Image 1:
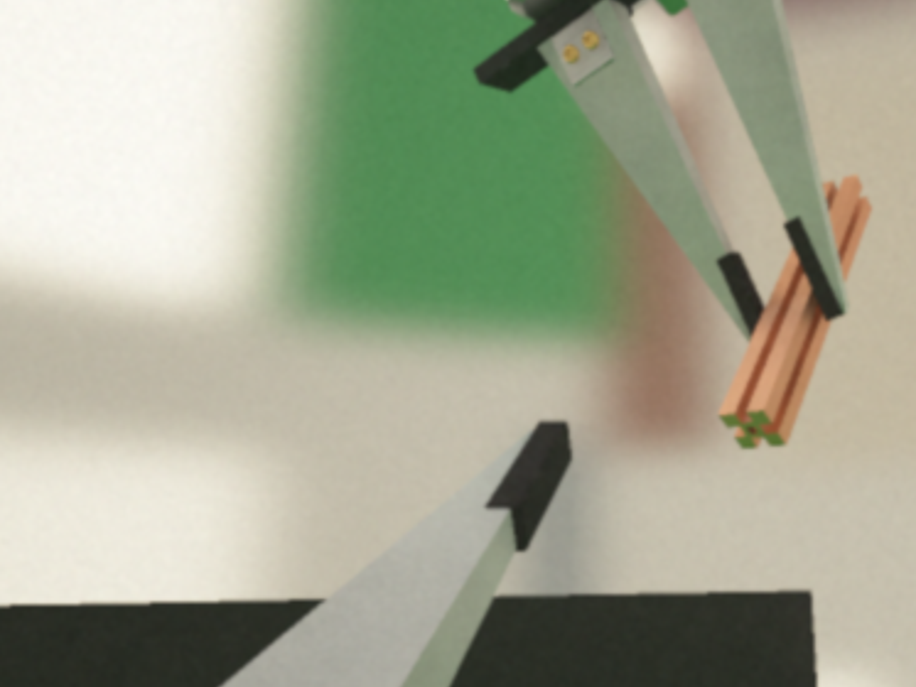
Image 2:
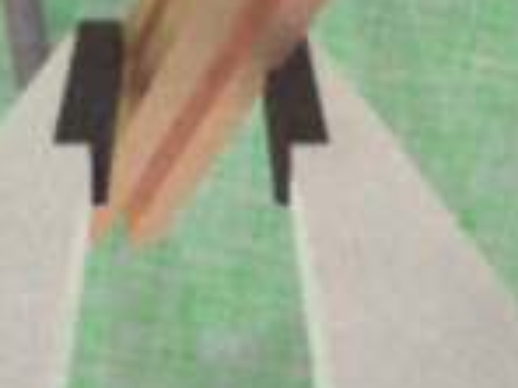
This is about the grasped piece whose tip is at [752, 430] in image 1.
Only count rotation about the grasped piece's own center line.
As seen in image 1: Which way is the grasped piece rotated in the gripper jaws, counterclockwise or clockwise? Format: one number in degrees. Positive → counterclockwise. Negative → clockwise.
-6.2
